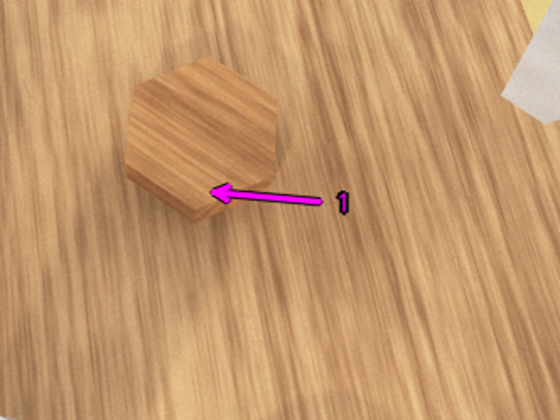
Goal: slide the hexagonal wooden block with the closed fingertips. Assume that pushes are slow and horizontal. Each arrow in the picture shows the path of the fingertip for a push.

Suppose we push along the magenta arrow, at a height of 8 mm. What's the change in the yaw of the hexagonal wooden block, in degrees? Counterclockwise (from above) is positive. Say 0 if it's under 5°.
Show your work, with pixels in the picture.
The push goes from (319, 201) to (214, 192).
In the picture, it goes mostly left.
The center of mass is at (201, 138).
The push's line passes below the center of mass.
Pushing left, below the center of mass, turns it clockwise.
Answer: -26
